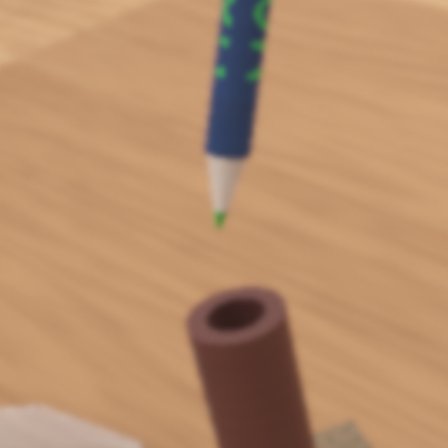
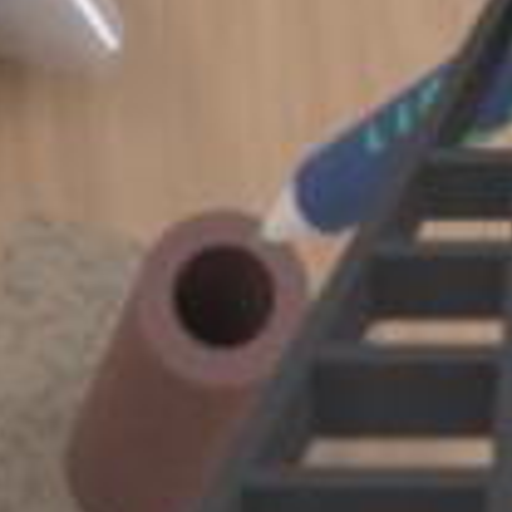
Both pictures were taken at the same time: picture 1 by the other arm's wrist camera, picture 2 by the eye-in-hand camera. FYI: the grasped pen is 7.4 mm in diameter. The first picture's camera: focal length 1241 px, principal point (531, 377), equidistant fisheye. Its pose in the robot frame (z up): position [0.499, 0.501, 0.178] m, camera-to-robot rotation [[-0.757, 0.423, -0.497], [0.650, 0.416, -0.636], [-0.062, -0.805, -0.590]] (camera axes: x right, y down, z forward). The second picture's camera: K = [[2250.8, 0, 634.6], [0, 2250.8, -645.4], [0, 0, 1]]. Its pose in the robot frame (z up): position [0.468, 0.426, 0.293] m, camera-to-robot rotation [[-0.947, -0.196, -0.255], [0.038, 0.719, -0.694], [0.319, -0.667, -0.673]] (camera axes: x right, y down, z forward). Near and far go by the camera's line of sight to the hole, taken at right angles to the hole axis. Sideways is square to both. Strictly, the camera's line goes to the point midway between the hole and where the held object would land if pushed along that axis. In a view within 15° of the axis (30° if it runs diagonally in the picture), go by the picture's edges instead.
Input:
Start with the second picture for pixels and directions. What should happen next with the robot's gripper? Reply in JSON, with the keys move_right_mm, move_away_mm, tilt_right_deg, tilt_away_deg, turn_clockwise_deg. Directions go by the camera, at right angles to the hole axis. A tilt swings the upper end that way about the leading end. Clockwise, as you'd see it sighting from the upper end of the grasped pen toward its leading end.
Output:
{"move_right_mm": -0.4, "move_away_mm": 1.5, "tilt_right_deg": -18, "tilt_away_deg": -8, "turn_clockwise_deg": 0}
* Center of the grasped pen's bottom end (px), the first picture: (218, 228)
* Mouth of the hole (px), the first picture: (235, 314)
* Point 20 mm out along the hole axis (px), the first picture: (212, 207)
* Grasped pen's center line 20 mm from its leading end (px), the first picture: (233, 103)
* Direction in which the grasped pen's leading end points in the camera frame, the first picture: [-0.19, 0.90, 0.39]
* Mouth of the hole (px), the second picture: (224, 296)
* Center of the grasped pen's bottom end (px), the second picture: (256, 241)
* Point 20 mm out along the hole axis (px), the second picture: (267, 212)
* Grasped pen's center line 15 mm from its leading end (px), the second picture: (344, 182)
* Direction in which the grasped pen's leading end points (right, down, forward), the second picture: [-0.61, 0.57, 0.55]
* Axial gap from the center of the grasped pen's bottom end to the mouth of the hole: 16.9 mm
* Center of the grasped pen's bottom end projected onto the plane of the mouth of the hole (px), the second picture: (220, 311)
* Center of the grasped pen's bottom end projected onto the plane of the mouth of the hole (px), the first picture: (238, 318)
